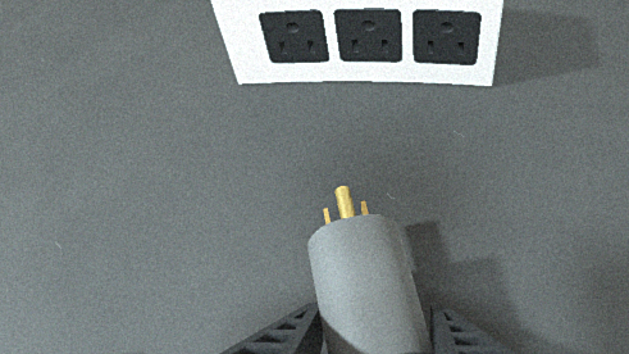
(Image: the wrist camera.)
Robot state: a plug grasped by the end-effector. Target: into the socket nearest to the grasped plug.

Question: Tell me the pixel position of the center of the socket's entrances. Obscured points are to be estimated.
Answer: (369, 36)
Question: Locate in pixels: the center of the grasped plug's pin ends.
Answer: (343, 200)
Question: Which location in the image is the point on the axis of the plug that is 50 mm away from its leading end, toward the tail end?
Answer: (376, 340)
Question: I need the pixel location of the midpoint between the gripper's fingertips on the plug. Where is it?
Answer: (376, 322)
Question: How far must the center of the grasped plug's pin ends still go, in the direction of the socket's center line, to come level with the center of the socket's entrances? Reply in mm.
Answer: 83 mm
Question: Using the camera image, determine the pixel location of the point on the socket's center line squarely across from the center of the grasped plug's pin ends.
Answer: (342, 193)
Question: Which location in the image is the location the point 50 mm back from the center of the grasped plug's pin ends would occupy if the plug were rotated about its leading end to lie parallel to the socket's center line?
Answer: (323, 344)
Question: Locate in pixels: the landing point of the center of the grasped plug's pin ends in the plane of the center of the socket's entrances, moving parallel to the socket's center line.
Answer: (369, 43)
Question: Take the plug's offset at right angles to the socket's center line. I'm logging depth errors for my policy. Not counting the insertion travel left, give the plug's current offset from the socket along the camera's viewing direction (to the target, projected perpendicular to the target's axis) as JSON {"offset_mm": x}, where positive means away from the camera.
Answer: {"offset_mm": 4}
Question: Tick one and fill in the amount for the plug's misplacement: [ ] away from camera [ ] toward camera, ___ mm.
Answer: Away from camera, 4 mm
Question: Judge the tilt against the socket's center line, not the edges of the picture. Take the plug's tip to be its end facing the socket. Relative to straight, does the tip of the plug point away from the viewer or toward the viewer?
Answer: away
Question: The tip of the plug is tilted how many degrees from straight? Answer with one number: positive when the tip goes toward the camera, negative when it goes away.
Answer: -4°
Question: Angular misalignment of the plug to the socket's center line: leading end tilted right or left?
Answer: left
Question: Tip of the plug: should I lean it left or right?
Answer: Right.
